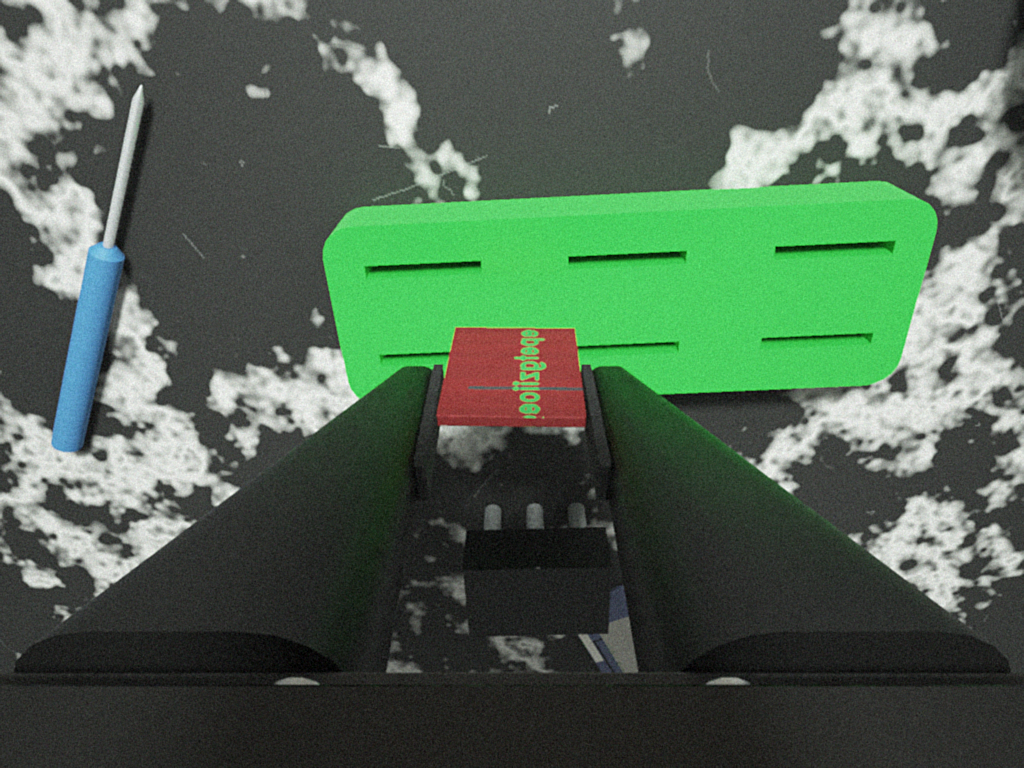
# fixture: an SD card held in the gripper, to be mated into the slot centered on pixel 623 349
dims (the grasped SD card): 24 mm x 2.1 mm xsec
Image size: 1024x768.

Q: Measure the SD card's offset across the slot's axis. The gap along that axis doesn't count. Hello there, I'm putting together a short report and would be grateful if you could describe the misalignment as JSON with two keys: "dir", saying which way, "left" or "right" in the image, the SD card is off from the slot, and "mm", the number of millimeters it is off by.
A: {"dir": "left", "mm": 22.1}

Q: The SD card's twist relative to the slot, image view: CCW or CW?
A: CW

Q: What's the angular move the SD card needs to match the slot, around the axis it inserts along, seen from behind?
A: 3 degrees counterclockwise

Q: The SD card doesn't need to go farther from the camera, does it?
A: Yes, it does.

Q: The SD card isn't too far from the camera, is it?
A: No, it isn't.

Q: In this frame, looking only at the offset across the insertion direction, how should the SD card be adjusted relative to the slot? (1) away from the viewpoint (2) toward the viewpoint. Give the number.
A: 1
